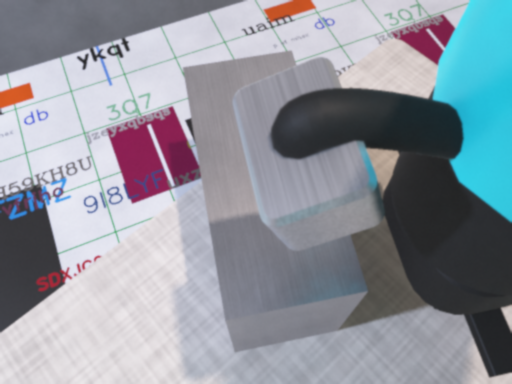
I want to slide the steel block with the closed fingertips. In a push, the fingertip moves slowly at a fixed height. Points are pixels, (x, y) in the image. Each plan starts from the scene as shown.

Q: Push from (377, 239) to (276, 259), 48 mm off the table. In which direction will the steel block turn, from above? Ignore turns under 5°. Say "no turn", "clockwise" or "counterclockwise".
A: clockwise

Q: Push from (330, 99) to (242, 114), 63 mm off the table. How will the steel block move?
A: It slides, and turns counterclockwise by about 30° (seen from above).

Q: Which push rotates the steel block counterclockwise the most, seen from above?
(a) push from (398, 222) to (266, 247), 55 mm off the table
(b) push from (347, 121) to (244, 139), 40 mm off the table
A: (b)
